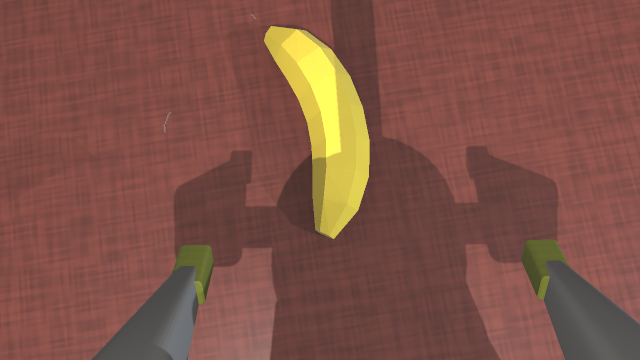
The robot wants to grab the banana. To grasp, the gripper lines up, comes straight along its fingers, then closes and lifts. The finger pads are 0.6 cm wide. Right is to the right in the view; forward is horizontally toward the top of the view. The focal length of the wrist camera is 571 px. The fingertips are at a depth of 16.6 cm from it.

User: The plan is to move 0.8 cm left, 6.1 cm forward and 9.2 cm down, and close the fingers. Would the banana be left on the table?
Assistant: No

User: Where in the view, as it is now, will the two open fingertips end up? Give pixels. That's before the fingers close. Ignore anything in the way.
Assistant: (241, 138) and (433, 135)
